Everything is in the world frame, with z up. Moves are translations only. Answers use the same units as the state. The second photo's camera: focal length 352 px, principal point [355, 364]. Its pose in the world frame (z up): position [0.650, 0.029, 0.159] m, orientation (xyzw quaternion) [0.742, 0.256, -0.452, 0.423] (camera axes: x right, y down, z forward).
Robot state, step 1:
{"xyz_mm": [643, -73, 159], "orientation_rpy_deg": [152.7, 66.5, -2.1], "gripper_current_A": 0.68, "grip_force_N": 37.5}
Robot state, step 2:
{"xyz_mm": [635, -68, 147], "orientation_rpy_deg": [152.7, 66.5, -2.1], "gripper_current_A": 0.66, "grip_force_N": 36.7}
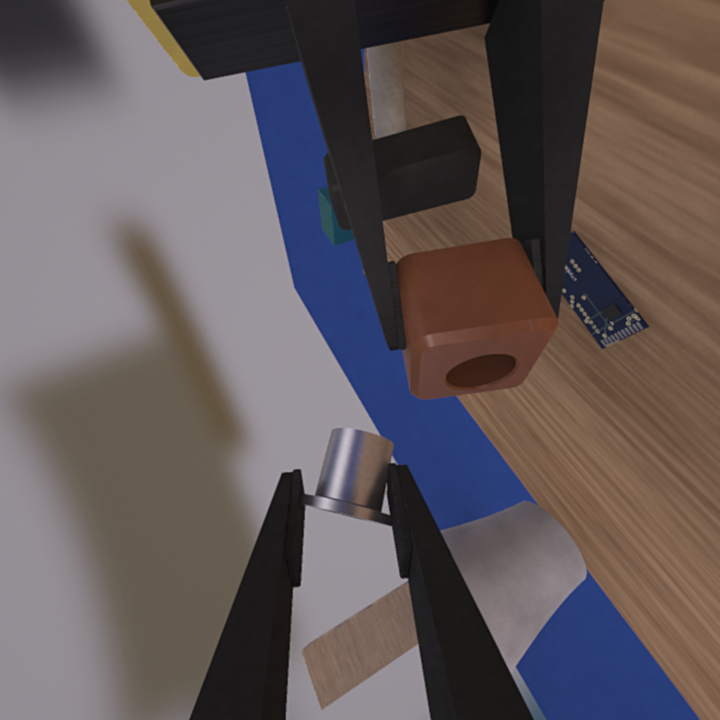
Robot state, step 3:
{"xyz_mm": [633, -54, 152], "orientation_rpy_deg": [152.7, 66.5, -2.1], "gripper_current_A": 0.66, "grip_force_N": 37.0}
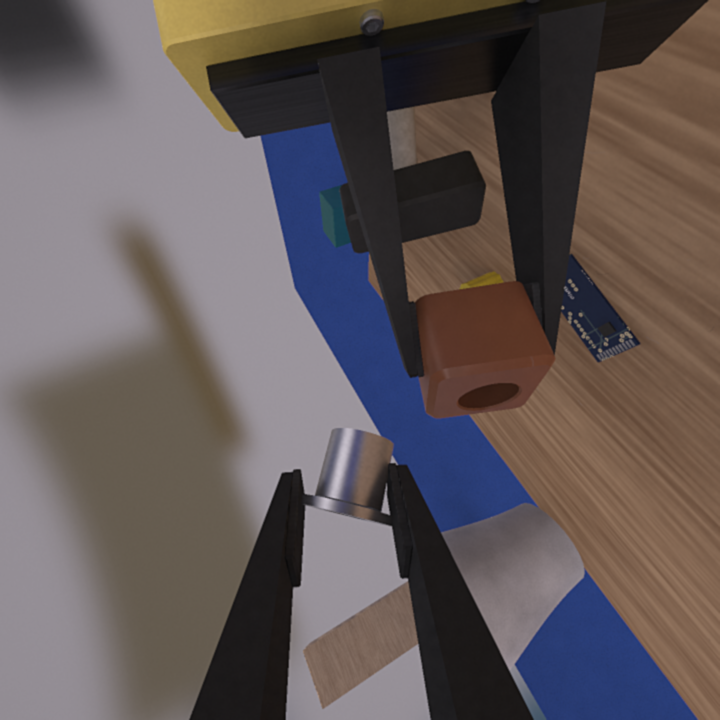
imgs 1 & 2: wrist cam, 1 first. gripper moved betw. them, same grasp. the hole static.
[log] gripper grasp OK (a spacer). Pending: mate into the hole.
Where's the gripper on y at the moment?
-54 mm

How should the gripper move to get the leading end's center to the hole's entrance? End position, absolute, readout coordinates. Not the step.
[638, -56, 118]

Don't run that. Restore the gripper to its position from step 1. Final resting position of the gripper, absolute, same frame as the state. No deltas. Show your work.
Now at [633, -54, 152]
Move by [10, -19, 7]
x: 633 + 10 = 643
y: -54 - 19 = -73
z: 152 + 7 = 159
Final answer: [643, -73, 159]
